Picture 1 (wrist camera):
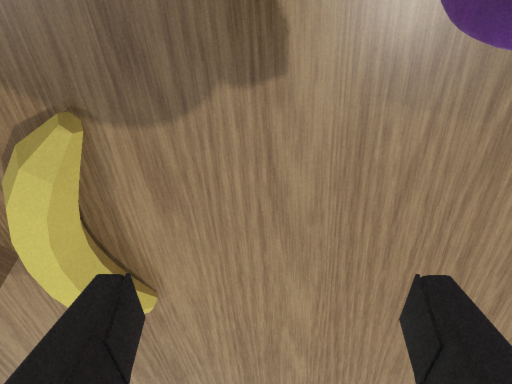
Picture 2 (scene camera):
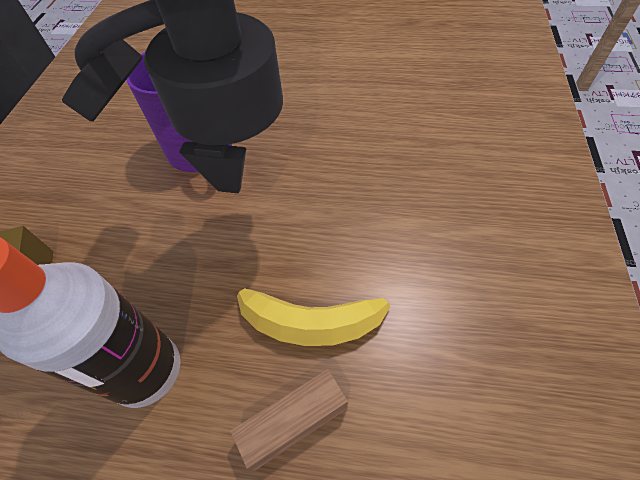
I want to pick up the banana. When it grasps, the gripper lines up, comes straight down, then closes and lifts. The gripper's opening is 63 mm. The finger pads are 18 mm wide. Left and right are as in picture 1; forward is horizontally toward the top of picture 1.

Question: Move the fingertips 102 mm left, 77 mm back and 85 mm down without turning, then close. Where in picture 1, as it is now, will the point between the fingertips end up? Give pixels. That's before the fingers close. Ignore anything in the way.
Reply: (71, 240)

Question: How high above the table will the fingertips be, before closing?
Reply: 9 mm

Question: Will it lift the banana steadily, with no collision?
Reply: Yes.

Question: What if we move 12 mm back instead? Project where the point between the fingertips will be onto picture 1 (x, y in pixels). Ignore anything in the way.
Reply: (269, 325)

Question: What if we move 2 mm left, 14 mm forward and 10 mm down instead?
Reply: (265, 222)

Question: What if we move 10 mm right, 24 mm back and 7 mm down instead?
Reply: (305, 325)

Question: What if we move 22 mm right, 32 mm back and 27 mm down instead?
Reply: (335, 285)

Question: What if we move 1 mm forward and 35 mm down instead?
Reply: (271, 196)

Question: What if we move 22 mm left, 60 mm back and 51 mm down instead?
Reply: (215, 277)
